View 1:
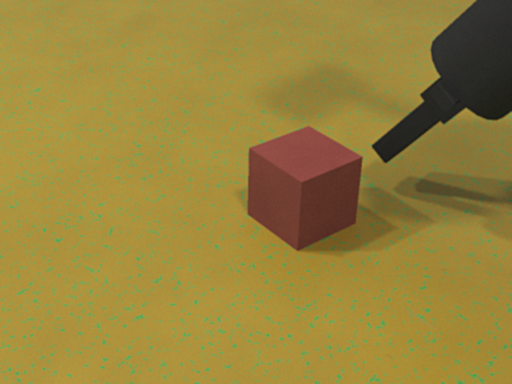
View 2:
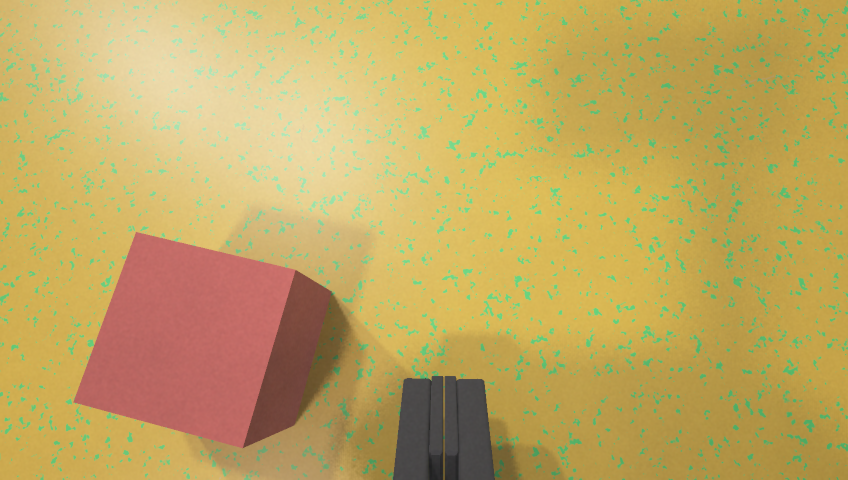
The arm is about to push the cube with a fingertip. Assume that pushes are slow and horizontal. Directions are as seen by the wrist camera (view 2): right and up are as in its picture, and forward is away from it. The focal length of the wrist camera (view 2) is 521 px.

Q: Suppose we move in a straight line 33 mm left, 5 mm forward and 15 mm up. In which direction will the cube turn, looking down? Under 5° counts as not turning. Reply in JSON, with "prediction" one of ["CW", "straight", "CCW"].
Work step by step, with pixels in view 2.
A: The push goes from [443, 394] to [287, 318].
In view 2, it goes mostly left.
The center of mass is at [223, 338].
The push's line passes above the center of mass.
Pushing left, above the center of mass, turns it counterclockwise.
Answer: {"prediction": "CCW"}
